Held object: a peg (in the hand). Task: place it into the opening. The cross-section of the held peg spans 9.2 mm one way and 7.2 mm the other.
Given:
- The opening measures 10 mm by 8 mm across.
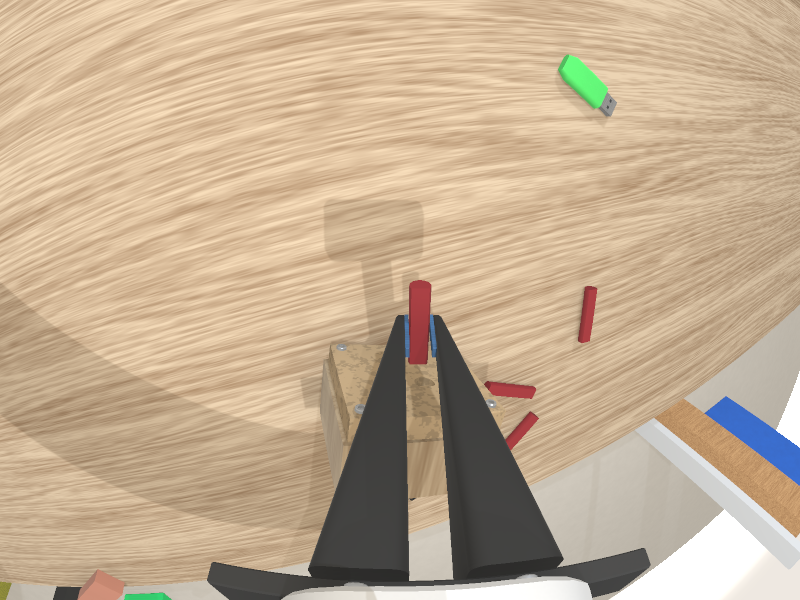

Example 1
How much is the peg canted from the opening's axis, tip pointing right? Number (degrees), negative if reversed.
7

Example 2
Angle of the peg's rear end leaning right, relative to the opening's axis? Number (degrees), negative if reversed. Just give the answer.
-7

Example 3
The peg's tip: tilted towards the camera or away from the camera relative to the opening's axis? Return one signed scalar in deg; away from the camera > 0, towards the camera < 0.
15

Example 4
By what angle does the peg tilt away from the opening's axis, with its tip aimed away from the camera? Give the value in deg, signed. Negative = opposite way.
15

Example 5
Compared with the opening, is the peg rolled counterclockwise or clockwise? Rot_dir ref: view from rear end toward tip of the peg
Clockwise

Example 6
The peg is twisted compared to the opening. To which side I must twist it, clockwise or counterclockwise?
Counterclockwise

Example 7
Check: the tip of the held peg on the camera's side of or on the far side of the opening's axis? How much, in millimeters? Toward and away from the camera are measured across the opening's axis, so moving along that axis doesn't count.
1.1 mm to the far side
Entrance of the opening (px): (424, 382)
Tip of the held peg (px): (417, 360)
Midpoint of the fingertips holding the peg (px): (418, 318)
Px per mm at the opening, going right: 2.1
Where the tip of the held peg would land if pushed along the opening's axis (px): (414, 379)
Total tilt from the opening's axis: 16°
